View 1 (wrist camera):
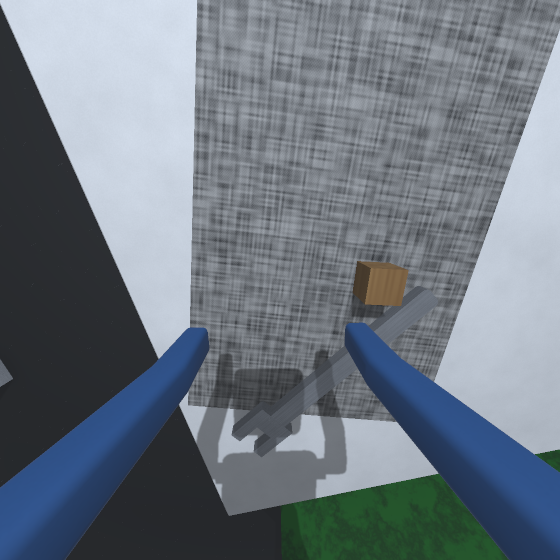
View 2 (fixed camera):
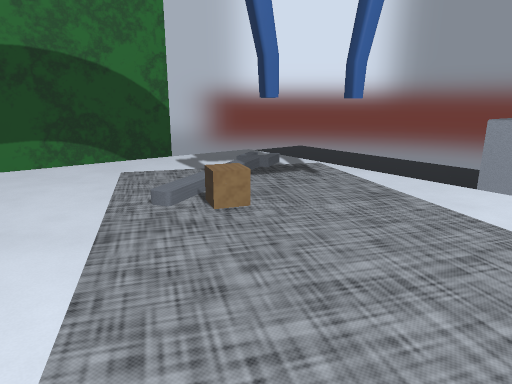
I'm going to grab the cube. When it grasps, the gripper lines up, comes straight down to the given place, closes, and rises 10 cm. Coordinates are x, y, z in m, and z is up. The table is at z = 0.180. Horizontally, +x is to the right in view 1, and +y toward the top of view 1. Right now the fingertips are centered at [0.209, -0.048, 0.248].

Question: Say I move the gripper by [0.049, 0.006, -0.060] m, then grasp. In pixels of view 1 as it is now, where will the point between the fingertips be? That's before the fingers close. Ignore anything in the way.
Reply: [344, 285]

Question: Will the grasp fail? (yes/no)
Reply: yes
